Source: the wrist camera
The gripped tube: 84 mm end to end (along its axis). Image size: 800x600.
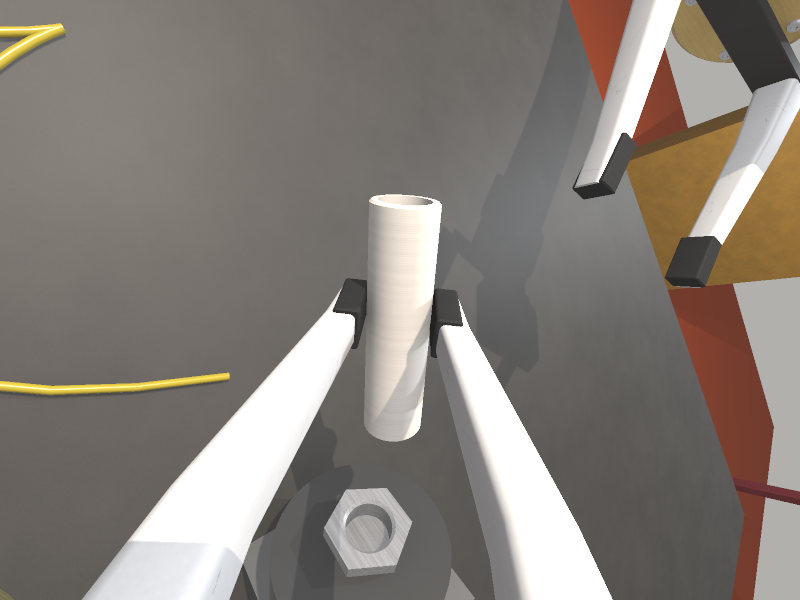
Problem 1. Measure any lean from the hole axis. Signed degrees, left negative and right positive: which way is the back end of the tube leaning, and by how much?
-8°
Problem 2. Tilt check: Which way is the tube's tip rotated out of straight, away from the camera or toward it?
The tip is rotated 5° toward the camera.
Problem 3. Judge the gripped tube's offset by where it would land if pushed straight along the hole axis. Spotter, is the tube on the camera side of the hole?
No
